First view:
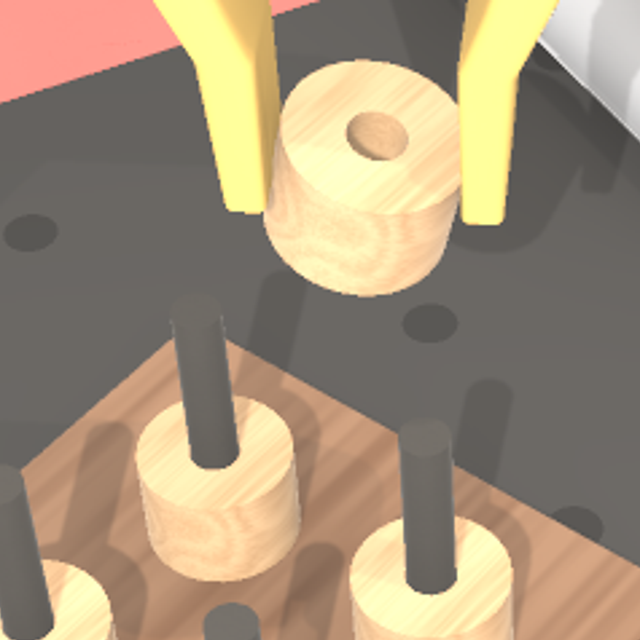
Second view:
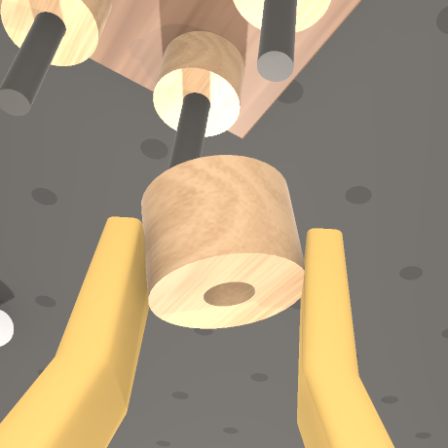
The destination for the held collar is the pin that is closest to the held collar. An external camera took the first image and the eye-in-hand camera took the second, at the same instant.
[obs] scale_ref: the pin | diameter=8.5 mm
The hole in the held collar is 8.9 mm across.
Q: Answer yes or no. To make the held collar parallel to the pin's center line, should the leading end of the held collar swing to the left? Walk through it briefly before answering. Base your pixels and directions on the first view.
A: Leading end at [355, 220]
10 mm back along its center line: [366, 178]
If it were straight, that would be at [352, 169]
The difference has a component of 13.8 px to the right
At about 7.02 px/mm, that's 13.8 / 7.02 = 2.0 mm
Its tail end leans asin(2.0 / 10) = 12° that way, so its leading end points to the left
Answer: No

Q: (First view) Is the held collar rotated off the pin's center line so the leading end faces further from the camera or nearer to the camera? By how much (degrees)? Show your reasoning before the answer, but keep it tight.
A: If it were straight, the held collar would be seen about 47° from end-on
It's seen about 38° from end-on
Its tail end leans 47 - 38 = 9° nearer to the camera, so its leading end points further from the camera
Answer: Further, 9°

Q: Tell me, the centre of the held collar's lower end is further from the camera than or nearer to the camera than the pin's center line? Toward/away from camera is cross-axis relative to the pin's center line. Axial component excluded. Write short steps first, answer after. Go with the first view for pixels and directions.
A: The first view: leading end at [355, 220], pin at [424, 436]
The second view: leading end at [215, 200], pin at [275, 66]
Let g be the gap along the axis, d the offset away from the first view's camera, and s the offset to the right in the first view
s ≈ -8.5 mm
In the first view it looks 31.9 mm out along the axis: 0.68 g + 0.74 d + 0.01 s = 31.9
In the second view it looks 24.9 mm out along the axis: 0.58 g - 0.8 d - 0.15 s = 24.9
Solving: g = 44.3 mm, d = 2.6 mm
Answer: Further
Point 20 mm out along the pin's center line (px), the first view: [420, 347]
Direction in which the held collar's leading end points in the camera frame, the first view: [-0.22, 0.48, 0.85]
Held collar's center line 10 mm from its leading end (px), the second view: [222, 246]
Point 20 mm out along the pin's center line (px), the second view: [270, 123]
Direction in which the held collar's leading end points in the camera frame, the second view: [-0.16, -0.84, 0.52]
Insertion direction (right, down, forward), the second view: [0.05, -0.77, 0.64]
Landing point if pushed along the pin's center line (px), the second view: [236, 59]
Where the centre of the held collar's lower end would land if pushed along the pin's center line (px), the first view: [369, 426]
